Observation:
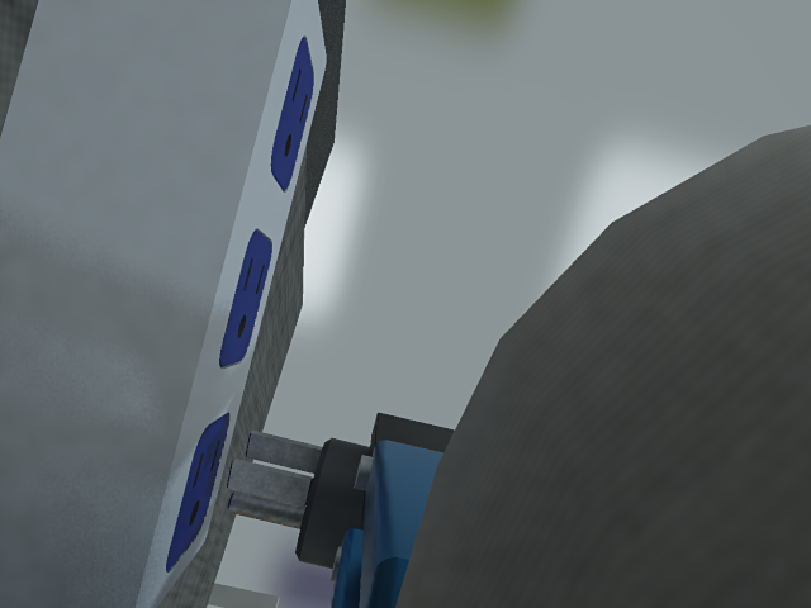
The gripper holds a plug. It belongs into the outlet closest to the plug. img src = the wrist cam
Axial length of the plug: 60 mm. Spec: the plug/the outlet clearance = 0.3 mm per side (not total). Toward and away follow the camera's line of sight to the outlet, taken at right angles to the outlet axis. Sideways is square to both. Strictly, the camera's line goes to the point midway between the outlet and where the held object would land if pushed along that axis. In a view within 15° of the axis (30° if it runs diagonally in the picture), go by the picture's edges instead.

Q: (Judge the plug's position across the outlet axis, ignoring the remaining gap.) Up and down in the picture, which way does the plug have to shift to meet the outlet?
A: Down

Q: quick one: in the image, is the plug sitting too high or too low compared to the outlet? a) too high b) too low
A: a
